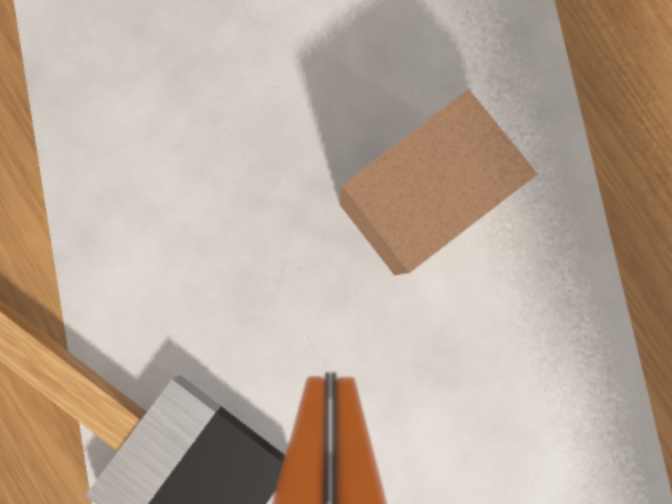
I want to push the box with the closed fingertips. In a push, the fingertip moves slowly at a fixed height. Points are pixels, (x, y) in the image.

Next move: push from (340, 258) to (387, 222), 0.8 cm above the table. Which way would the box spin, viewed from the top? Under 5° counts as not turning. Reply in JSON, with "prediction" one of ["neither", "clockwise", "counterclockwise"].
{"prediction": "neither"}

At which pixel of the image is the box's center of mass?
(428, 191)

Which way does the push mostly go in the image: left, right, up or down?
right
